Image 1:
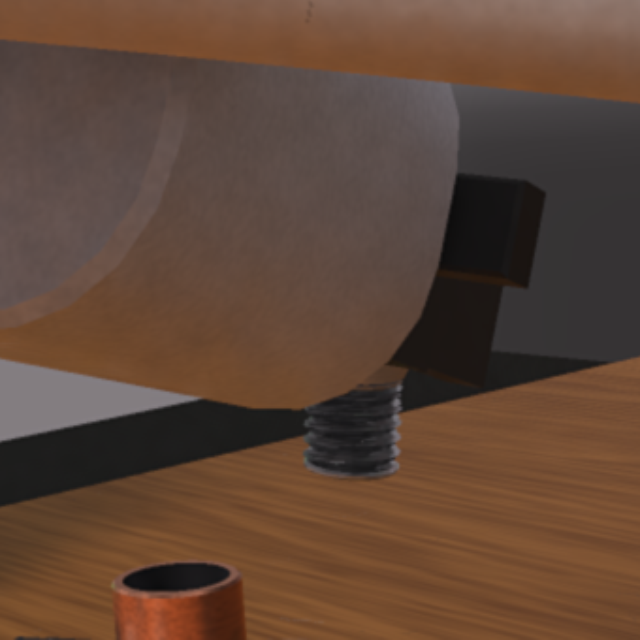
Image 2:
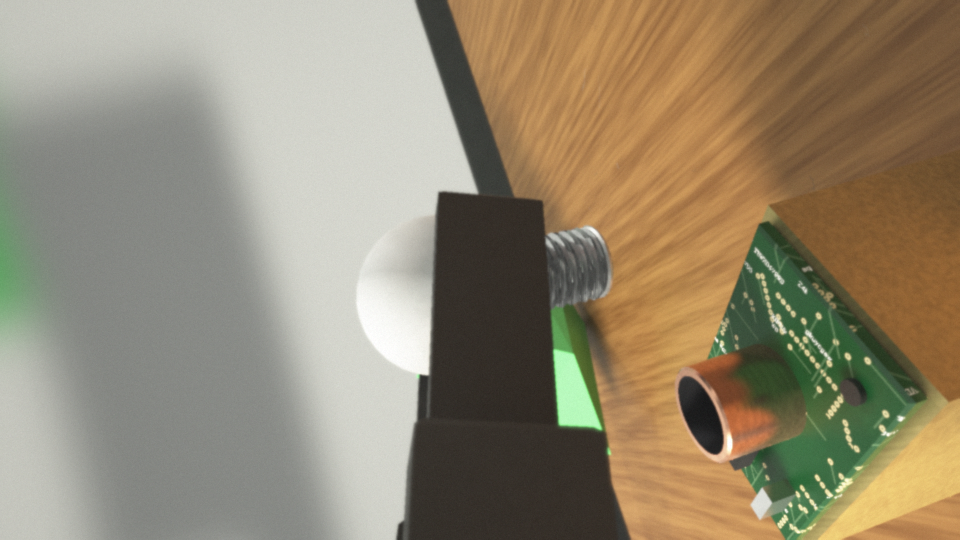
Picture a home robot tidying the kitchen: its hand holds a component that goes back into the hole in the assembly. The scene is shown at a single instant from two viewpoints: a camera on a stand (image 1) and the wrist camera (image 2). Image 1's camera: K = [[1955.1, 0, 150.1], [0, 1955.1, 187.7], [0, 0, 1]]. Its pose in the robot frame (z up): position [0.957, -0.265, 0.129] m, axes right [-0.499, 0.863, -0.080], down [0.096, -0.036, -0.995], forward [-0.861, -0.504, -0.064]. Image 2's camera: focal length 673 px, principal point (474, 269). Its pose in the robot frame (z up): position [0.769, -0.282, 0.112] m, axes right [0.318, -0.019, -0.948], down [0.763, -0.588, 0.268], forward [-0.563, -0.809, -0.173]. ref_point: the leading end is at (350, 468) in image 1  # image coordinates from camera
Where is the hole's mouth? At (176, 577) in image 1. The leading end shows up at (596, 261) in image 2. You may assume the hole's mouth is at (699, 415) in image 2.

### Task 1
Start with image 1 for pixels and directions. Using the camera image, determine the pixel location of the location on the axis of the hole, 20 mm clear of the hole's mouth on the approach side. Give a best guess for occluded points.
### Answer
(164, 430)

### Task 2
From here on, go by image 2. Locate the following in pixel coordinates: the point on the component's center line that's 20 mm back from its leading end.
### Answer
(495, 282)

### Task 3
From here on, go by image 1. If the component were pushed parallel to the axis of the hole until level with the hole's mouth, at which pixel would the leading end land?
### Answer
(354, 528)

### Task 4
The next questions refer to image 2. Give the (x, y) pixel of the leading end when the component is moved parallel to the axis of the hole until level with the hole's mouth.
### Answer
(639, 249)

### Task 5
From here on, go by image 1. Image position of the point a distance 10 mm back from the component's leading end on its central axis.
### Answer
(353, 400)

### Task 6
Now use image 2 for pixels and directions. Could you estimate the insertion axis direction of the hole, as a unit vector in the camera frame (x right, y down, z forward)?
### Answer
[0.95, -0.27, 0.17]

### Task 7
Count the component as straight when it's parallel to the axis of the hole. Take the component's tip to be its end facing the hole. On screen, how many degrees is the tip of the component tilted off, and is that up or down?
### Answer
3°, down

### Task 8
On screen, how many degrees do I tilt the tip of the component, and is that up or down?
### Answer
3°, up

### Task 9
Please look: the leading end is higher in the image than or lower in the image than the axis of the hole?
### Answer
higher

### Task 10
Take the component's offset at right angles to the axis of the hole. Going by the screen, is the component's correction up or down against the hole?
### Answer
The correction is down on the screen.

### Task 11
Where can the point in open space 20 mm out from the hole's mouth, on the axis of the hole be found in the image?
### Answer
(597, 450)

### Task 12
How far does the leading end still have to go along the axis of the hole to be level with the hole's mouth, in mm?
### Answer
8.8 mm

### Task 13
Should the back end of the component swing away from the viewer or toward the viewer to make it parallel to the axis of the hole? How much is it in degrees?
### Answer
7 degrees away

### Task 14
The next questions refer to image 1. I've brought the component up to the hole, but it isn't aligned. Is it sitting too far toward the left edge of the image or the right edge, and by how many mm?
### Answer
The right edge, 25.2 mm
